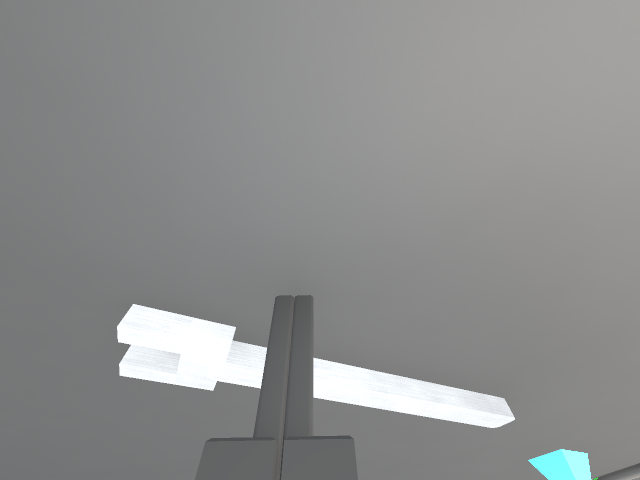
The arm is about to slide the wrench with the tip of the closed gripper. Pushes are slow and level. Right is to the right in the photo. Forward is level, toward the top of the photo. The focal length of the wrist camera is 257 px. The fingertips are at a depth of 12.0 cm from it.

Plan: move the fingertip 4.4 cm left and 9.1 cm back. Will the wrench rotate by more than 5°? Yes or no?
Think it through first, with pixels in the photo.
The push goes from [295, 306] to [238, 395].
In the photo, it goes mostly down.
The center of mass is at [333, 381].
The push's line passes left of the center of mass.
Pushing down, left of the center of mass, turns it counterclockwise.
Answer: Yes

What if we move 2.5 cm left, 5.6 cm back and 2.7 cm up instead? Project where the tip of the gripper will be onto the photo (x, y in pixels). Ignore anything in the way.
[248, 421]
